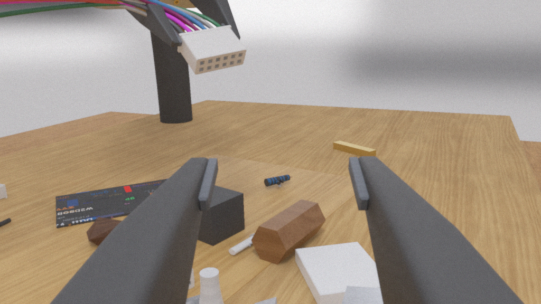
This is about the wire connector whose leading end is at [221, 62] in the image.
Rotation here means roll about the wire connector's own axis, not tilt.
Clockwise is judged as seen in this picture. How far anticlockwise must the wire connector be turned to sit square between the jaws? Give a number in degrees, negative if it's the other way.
-8
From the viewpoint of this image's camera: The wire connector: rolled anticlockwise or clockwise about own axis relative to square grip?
anticlockwise
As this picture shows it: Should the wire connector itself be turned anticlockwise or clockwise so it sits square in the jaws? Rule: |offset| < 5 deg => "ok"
clockwise
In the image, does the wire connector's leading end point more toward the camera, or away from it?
toward
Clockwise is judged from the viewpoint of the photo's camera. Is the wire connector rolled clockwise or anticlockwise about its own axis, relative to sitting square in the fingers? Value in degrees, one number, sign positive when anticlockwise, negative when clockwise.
8
